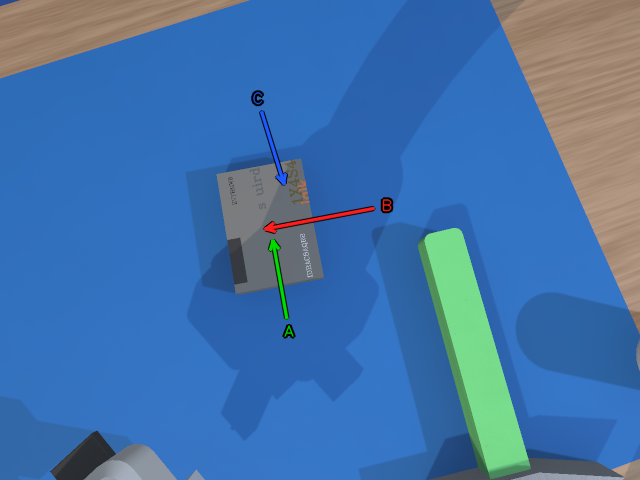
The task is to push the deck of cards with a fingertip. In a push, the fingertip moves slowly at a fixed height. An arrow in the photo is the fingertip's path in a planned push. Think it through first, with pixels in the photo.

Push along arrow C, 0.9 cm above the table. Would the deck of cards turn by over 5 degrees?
Center of mass: (270, 226)
Path: (261, 112) to (283, 183)
Looking along the push, its line passes 1.8 cm left of the center of mass.
Pushing on the left turns it clockwise.
Answer: Yes
